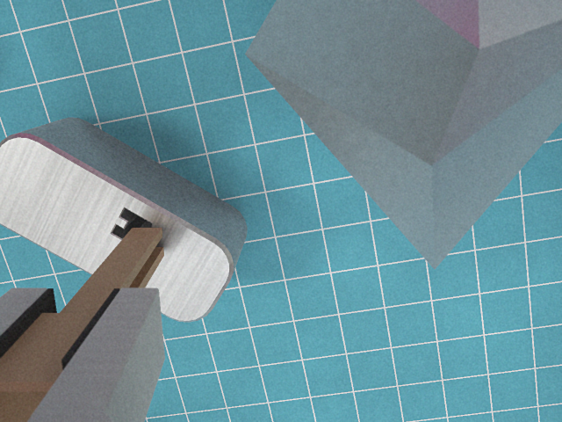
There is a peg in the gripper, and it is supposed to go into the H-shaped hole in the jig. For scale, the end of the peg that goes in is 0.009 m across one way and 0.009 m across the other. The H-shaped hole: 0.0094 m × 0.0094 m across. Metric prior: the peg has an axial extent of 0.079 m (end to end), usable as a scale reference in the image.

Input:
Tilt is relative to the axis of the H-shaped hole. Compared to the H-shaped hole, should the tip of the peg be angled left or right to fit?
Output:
Right.
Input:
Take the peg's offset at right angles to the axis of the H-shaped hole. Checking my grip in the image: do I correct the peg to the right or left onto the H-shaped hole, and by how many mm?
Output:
Left, 5.6 mm
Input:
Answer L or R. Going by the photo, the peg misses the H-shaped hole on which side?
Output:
R
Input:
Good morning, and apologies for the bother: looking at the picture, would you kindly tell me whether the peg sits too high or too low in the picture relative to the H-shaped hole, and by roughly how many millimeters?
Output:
Too low, by 3.3 mm
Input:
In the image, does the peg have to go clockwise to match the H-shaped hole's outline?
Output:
Yes.
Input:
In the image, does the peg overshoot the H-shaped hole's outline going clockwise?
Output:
No.
